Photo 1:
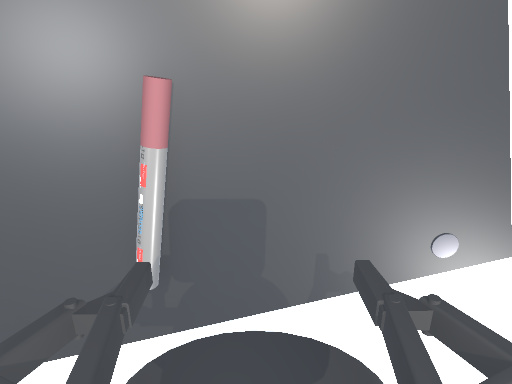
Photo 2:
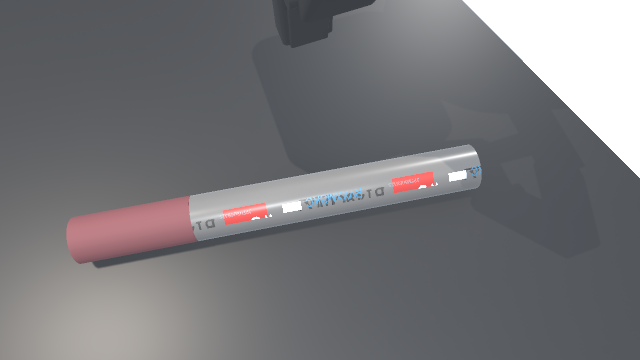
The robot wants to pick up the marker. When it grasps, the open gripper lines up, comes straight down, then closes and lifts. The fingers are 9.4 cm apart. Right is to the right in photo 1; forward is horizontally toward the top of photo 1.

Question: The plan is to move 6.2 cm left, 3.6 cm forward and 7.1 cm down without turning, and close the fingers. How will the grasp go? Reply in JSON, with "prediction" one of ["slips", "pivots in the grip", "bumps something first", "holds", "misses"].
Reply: {"prediction": "holds"}
